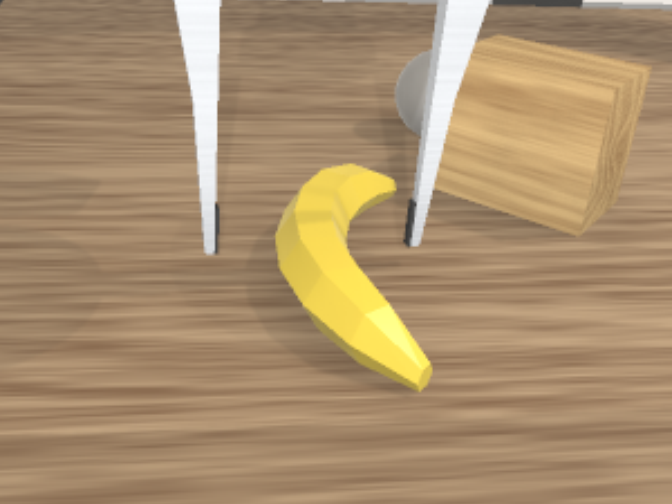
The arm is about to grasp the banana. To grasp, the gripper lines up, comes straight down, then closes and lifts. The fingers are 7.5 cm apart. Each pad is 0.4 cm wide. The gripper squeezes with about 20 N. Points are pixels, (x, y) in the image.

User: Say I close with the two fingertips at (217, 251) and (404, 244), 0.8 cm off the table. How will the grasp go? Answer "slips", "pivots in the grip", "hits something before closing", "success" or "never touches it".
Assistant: success
